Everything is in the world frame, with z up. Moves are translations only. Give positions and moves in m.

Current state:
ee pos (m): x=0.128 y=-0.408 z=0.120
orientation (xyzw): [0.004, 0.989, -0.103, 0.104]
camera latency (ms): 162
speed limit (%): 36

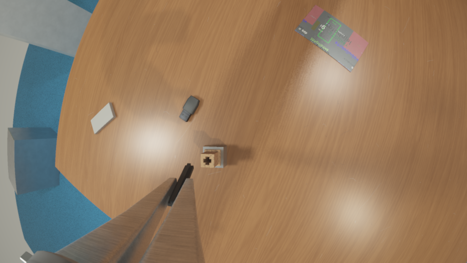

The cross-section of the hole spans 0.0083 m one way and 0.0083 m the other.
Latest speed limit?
36%
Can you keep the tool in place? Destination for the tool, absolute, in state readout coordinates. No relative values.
x=0.128 y=-0.408 z=0.120
